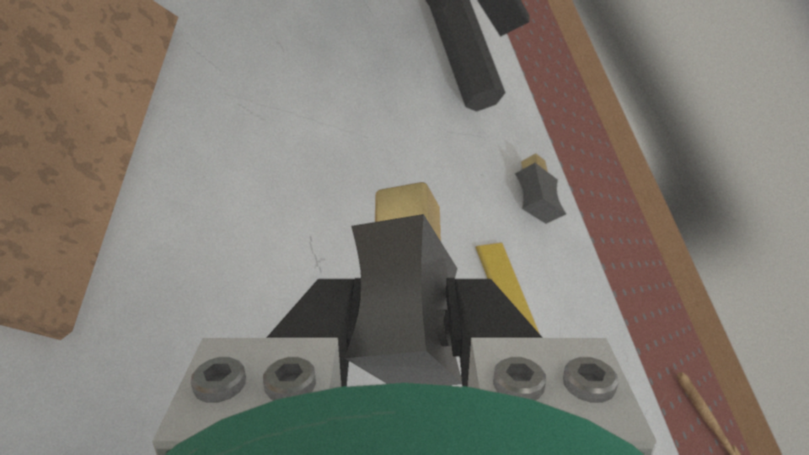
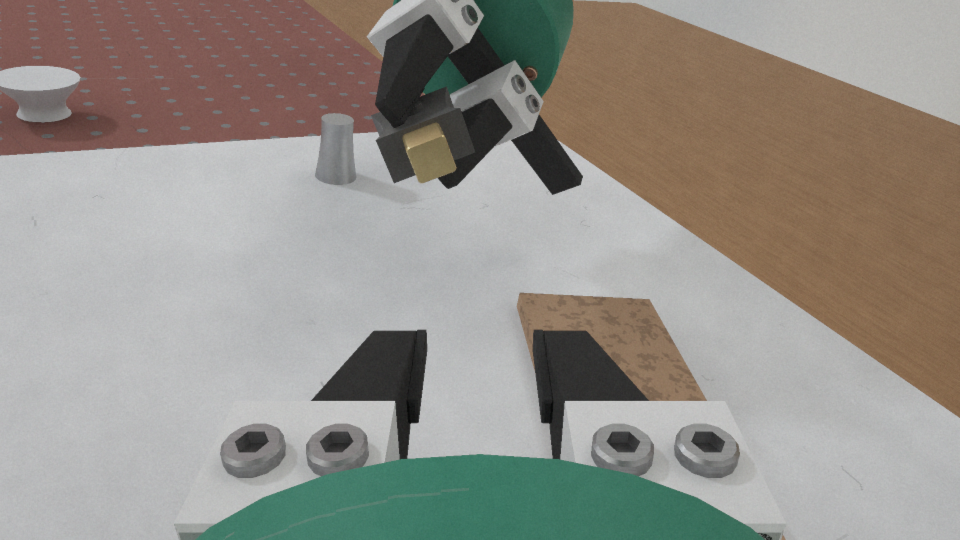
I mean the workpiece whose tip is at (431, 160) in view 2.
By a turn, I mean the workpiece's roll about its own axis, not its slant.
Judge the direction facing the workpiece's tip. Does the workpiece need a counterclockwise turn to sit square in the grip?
yes
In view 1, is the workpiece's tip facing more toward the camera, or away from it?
away
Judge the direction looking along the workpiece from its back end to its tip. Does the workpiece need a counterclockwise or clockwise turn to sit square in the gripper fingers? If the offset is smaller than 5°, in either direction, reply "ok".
clockwise
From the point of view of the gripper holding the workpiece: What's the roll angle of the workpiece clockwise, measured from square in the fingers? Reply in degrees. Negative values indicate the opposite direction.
-19
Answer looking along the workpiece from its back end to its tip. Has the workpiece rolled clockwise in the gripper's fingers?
no
